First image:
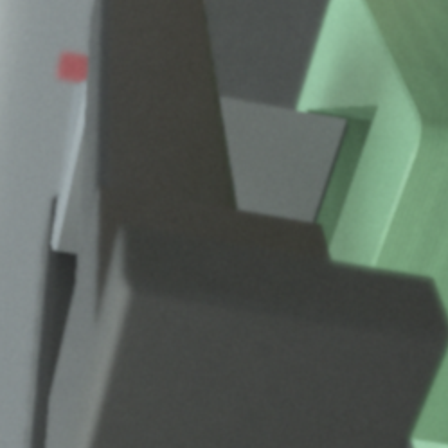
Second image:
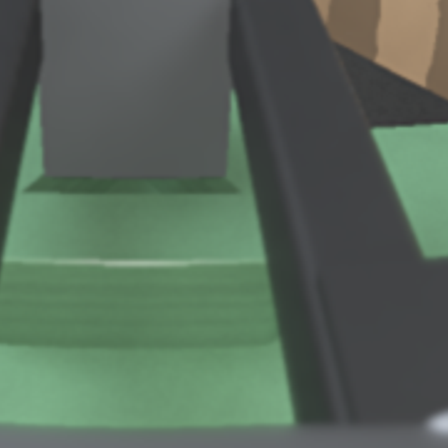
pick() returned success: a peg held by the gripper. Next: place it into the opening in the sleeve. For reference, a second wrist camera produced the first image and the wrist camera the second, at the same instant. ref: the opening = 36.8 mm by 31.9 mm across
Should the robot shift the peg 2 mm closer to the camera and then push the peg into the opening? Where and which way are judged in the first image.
Not yet. That move goes the wrong way. Move the peg 2 mm farther from the camera. Then slide it straight in.
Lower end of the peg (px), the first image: (313, 179)
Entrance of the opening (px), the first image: (327, 177)
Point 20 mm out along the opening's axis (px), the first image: (196, 154)
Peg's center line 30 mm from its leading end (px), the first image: (112, 143)
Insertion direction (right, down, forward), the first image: [0.98, 0.18, 0.09]
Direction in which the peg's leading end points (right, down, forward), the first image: [0.98, 0.18, 0.09]
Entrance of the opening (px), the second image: (132, 157)
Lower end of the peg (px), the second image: (135, 151)
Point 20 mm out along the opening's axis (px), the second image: (132, 60)
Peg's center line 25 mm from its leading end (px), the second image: (135, 24)
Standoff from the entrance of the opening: 3 mm
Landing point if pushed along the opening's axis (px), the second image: (135, 164)
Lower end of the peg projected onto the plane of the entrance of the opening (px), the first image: (330, 182)
